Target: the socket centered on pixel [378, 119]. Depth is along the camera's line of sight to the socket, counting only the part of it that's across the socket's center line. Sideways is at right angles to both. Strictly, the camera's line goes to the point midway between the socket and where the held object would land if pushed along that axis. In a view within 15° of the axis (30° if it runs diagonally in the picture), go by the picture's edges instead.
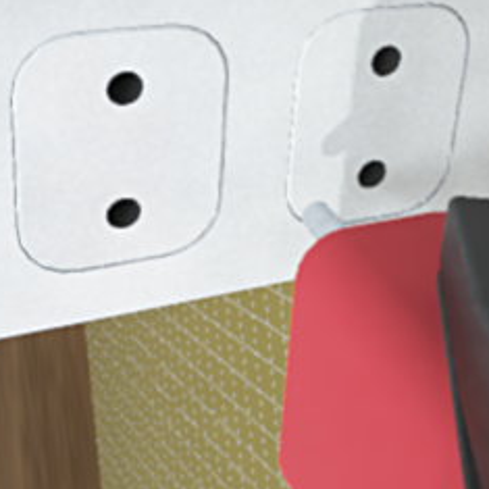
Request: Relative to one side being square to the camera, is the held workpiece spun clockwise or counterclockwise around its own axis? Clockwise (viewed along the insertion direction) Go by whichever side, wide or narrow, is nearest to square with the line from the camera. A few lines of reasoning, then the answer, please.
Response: Across its tip, its midline runs from (295,271) to (321,266)
Square to the camera, that would run from (297,278) to (320,260)
So it's rolled about 35° clockwise
Answer: Clockwise
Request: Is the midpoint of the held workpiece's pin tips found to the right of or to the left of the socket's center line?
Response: Left
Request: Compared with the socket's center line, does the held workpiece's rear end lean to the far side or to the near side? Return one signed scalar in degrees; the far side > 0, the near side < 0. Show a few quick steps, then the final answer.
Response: If it were straight, the held workpiece would be seen about 43° from end-on
It's seen about 43° from end-on
Its rear end leans 43 - 43 = 0°
Answer: 0
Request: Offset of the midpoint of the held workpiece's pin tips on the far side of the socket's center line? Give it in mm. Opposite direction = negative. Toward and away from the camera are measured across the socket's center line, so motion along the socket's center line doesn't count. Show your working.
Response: Tip at (308,269), socket at (378,119)
Gap along the axis ≈ 8.9 mm
Pushed straight in, it lands at (284,237)
Its miss has a component of 23.8 px to the far side
Scale that way ≈ 5.08 px/mm
Offset = 23.8 / 5.08 = 4.7 mm
Answer: 4.7
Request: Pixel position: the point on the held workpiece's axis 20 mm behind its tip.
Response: (372,352)
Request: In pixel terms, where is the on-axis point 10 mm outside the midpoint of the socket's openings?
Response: (411,149)
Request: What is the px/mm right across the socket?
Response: 6.6
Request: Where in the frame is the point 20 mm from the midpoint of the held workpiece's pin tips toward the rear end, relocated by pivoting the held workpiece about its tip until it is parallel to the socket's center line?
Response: (372,353)
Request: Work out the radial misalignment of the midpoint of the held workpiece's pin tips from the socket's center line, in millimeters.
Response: 23.0
